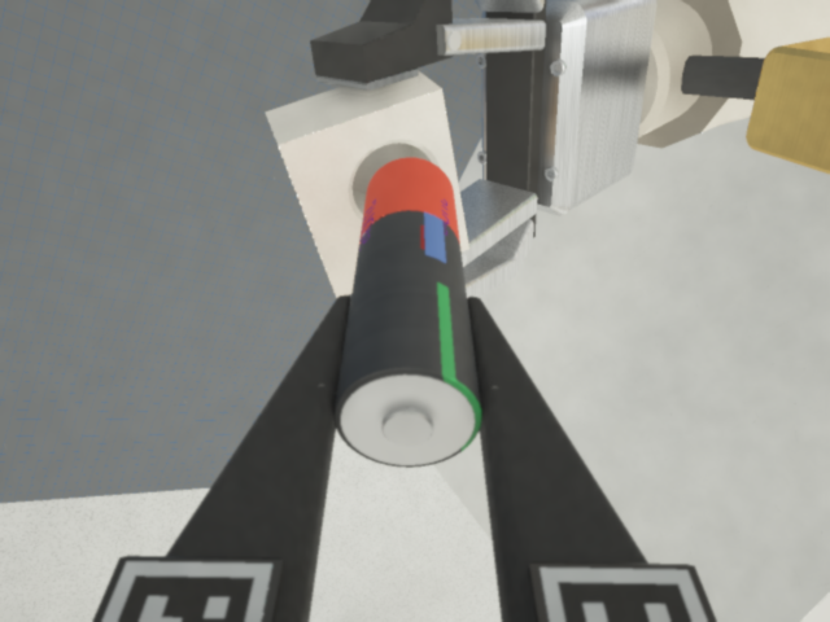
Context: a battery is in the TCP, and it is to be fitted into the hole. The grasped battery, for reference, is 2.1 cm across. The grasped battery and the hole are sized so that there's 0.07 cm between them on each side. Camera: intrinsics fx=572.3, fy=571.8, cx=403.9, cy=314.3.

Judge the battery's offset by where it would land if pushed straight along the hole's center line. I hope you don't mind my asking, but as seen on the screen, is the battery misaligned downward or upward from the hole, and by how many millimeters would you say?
Upward, 2.3 mm
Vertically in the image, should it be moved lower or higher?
Lower
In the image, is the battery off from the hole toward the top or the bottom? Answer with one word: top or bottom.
top
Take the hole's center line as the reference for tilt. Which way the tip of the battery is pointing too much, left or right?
It points too much to the right.
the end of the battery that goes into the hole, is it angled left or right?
right
